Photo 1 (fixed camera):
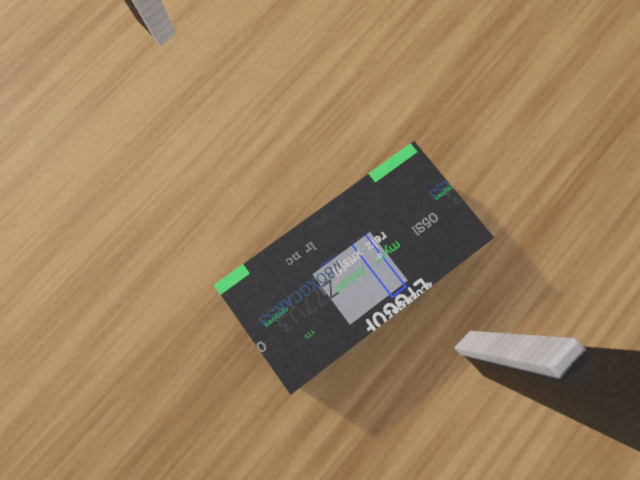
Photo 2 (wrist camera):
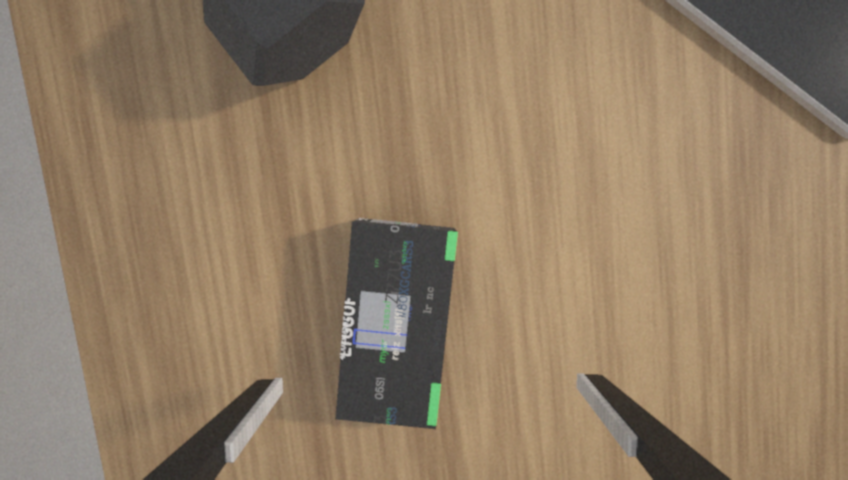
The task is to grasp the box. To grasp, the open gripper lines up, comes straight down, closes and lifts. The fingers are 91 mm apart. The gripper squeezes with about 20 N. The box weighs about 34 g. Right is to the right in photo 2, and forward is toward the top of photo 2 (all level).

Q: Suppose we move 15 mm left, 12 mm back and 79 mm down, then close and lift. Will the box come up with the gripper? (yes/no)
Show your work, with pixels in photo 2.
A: Open fingertips: (303, 338) and (490, 335)
Their height above the table: 29 mm
Way in: clear.
Between the pads: nothing. They close 3 mm short of it.
Answer: no

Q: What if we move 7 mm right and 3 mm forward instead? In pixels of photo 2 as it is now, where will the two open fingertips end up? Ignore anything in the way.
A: (305, 376) and (599, 372)

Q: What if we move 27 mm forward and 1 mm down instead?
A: (280, 298) and (578, 293)

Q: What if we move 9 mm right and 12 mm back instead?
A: (312, 420) and (603, 416)
